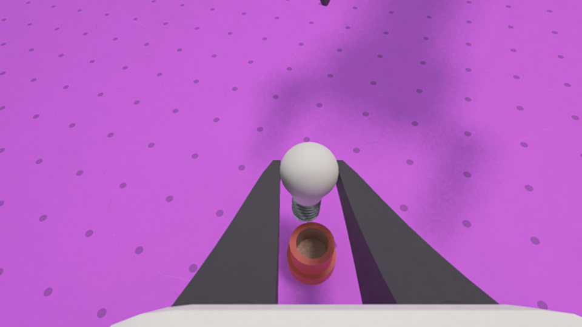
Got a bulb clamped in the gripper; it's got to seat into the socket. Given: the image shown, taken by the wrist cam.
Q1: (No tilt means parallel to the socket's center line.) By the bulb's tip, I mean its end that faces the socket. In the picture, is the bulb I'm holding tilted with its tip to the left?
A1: Yes
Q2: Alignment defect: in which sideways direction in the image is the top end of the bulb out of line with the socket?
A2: Right
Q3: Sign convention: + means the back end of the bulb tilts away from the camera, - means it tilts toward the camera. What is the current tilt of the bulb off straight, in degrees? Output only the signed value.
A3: +7
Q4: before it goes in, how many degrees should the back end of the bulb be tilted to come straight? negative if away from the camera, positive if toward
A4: +7°
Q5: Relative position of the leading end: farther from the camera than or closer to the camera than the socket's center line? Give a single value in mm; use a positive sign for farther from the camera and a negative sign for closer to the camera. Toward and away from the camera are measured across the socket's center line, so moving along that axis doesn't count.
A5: +14.6
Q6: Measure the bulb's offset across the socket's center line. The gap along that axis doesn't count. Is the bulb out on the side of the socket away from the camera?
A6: Yes
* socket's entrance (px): (312, 242)
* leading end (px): (305, 210)
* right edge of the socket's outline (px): (328, 243)
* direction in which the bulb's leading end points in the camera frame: [0.00, 0.67, 0.74]
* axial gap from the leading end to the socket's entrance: 4.5 mm
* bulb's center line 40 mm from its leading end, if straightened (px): (306, 163)
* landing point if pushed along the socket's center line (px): (305, 214)
